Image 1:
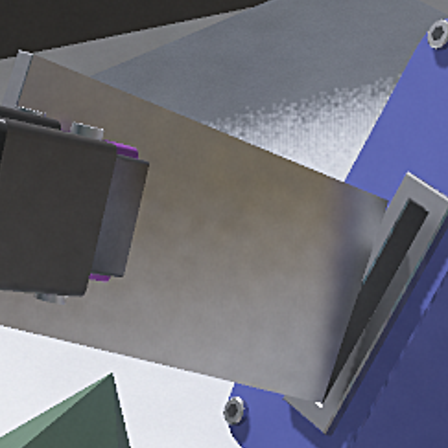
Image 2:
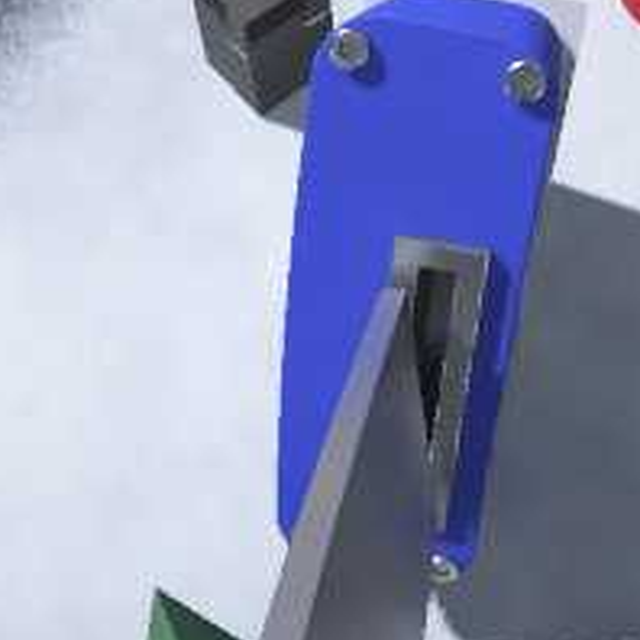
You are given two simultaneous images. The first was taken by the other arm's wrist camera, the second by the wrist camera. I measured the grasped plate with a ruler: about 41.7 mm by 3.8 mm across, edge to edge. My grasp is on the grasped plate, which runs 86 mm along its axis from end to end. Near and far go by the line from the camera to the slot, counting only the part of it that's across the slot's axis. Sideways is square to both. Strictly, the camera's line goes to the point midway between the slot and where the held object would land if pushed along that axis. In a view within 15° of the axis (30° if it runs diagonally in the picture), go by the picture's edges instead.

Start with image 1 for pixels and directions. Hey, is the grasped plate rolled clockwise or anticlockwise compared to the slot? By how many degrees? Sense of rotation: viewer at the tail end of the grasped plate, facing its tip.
14° anticlockwise
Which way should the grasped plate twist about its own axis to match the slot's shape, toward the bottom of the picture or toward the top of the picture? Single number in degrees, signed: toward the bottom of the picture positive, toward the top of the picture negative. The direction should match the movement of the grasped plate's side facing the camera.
14
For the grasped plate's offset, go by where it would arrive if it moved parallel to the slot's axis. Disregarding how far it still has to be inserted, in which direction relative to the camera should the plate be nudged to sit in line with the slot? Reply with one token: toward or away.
toward
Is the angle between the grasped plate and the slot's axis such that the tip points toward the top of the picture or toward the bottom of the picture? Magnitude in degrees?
1° up
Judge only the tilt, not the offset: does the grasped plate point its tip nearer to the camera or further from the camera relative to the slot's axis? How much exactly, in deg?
1° further
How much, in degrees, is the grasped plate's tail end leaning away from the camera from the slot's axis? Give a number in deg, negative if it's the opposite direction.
-1
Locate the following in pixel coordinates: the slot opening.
(364, 302)
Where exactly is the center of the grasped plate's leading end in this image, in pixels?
(348, 300)
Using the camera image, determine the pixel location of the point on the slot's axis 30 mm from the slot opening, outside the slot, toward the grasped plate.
(257, 265)
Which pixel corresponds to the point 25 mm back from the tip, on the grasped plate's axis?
(260, 271)
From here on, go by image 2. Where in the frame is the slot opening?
(419, 397)
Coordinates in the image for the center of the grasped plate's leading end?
(411, 411)
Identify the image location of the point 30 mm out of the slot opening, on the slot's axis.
(390, 507)
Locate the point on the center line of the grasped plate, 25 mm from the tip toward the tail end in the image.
(390, 505)
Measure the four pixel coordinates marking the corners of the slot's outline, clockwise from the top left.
(418, 267), (457, 275), (423, 509), (389, 503)
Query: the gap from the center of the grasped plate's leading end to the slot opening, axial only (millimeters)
3.5
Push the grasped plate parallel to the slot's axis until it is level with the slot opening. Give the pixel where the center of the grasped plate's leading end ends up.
(414, 400)
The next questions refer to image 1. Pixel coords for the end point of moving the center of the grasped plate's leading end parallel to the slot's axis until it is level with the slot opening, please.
(360, 304)
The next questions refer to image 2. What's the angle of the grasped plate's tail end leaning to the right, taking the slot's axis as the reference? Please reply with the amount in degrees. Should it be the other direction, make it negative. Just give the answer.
1
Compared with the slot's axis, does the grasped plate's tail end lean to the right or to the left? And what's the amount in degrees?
1° right
